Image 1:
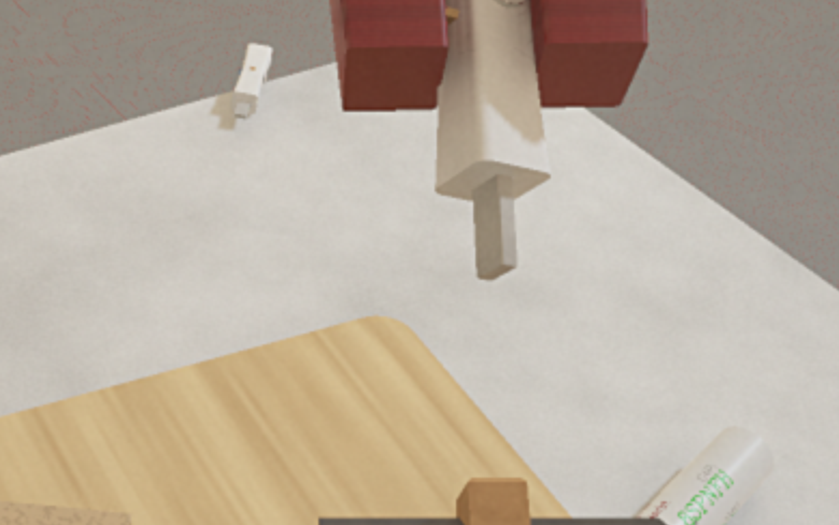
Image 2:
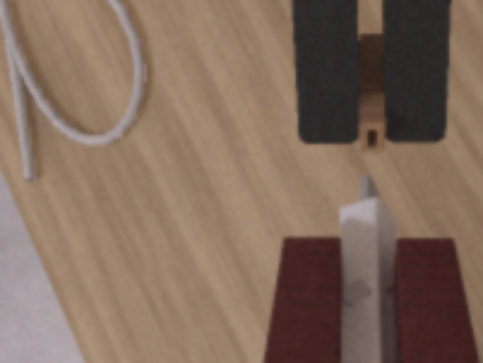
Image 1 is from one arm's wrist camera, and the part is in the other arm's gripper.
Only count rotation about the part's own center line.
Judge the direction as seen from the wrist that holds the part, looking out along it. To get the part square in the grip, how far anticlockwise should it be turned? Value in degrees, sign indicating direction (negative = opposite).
-27
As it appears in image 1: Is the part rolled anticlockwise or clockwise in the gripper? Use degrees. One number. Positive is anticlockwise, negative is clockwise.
-27
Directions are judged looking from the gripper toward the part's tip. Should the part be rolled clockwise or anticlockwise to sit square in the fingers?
clockwise
